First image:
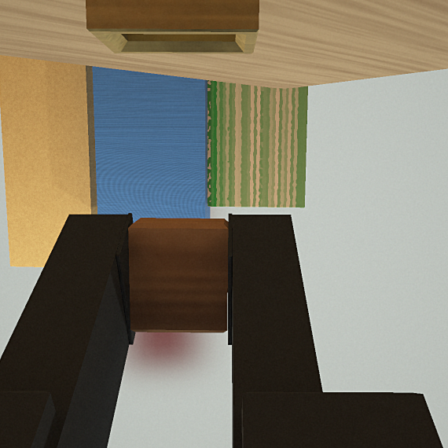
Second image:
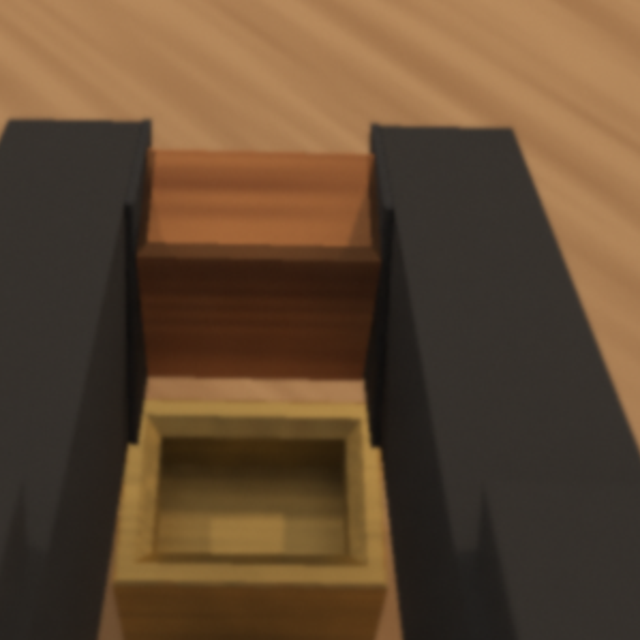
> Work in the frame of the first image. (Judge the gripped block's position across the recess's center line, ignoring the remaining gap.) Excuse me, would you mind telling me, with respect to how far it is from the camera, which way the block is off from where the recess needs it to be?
Too far from the camera

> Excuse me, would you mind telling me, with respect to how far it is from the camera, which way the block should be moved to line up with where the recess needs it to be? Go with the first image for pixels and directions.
Nearer the camera

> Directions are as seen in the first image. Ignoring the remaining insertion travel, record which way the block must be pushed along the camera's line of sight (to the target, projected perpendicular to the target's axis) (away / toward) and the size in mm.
Toward, 1.0 mm
